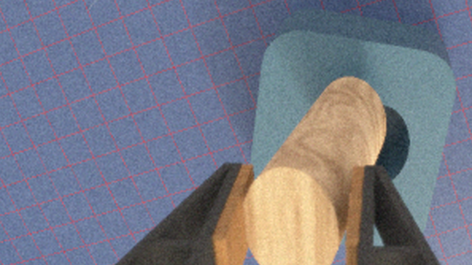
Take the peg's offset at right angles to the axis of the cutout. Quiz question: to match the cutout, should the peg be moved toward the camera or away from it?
Away from it
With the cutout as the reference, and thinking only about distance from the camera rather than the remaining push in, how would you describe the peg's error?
Closer to the camera than the target
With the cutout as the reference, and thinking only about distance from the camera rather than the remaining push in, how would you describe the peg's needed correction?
Further from the camera
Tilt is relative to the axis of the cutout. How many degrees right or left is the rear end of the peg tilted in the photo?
8.9° left.
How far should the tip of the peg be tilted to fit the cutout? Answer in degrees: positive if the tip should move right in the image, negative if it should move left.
-8.9°
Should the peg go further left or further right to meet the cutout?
right
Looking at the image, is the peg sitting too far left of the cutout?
Yes
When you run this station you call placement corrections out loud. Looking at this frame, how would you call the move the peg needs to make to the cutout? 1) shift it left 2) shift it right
2
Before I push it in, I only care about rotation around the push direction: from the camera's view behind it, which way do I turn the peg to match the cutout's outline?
Clockwise
